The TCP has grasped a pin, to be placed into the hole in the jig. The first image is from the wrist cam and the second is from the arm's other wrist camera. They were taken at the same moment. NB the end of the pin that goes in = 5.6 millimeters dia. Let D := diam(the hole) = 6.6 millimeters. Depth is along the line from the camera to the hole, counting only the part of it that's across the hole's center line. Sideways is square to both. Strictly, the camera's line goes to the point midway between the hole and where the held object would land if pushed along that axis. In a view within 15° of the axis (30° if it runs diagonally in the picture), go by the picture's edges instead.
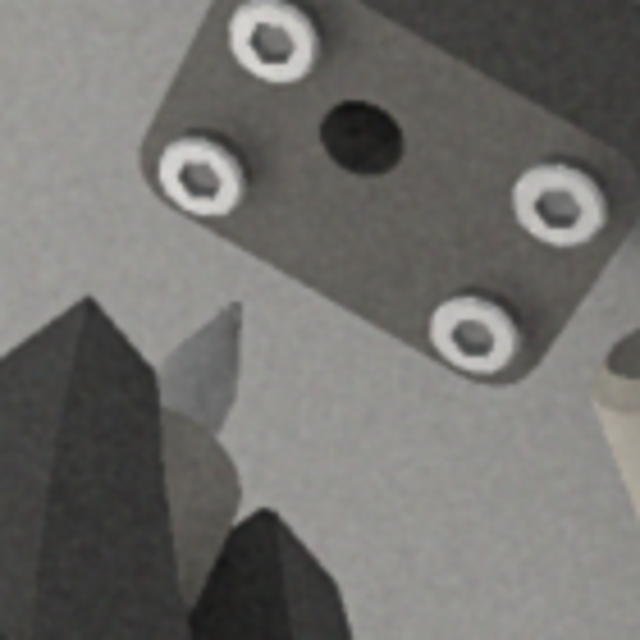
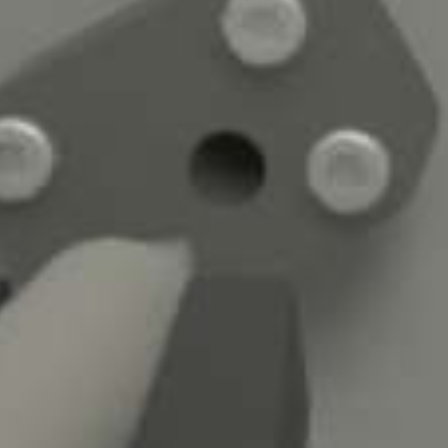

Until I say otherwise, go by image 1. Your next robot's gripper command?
Swing the pin's tail end 3 degrees left, pivoting on its tip. Move the pin 2 mm right. Then slide it straight in.
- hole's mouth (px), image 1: (362, 139)
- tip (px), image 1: (236, 306)
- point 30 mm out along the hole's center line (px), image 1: (226, 368)
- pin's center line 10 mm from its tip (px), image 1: (190, 396)
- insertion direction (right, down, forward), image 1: [0.36, -0.58, 0.74]
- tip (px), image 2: (184, 243)
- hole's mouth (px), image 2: (227, 168)
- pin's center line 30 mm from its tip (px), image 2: (57, 393)
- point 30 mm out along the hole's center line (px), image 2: (147, 281)
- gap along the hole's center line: 24 mm
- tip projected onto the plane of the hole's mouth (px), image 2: (243, 158)
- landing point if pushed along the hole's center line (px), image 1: (342, 129)
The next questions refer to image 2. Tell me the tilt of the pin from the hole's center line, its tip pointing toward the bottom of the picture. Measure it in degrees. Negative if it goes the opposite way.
0
